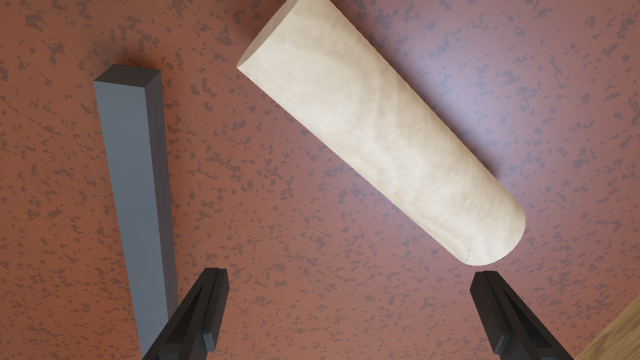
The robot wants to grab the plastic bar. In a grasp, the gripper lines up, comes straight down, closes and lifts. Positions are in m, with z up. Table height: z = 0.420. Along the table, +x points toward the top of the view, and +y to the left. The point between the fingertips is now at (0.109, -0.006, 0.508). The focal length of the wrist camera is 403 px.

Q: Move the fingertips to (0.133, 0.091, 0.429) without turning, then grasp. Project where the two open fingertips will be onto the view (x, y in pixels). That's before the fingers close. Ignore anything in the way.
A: (19, 86) and (187, 89)

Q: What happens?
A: It's held firmly, and lifts cleanly.

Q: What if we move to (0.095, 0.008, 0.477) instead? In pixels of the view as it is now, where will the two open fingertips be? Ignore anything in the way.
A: (211, 239) and (400, 241)

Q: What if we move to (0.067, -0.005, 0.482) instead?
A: (253, 299) and (426, 301)
